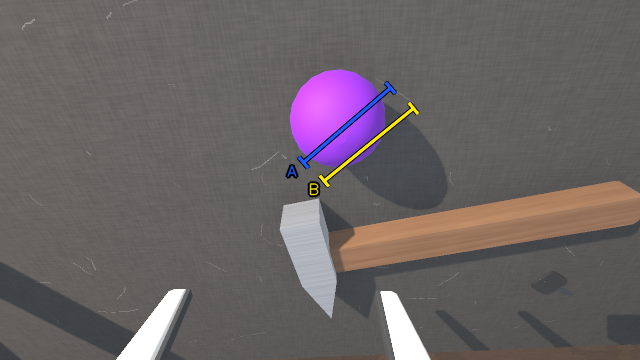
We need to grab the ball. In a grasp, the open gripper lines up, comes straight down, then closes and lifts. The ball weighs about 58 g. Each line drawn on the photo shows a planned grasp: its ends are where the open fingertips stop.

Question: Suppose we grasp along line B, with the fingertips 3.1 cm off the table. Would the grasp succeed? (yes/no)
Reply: no
